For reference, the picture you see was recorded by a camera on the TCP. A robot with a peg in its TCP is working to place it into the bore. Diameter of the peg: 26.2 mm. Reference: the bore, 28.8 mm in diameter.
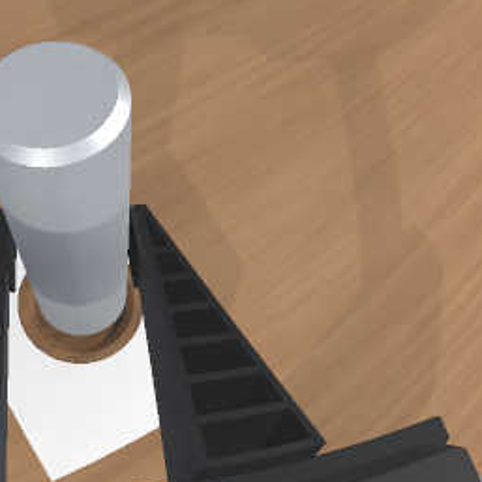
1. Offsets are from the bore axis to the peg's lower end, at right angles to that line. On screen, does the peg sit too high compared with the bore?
Yes

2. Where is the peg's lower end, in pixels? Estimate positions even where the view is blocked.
[82, 296]

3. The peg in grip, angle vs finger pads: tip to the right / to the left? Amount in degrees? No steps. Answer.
right, 7 deg

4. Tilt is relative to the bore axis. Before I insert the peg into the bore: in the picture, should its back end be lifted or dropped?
Dropped

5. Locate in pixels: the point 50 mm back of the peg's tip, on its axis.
[70, 225]

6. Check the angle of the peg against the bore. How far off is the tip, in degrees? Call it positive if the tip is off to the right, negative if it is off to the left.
+7°

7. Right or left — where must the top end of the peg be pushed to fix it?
It must be pushed to the right.

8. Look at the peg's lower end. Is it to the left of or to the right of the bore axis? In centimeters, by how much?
left, 0.01 cm

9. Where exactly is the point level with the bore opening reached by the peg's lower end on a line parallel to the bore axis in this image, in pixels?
[80, 298]

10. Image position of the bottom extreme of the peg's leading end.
[82, 330]

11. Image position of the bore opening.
[81, 302]

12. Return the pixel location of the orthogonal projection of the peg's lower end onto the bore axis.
[82, 300]

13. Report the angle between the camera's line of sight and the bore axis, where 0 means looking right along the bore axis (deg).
8 deg
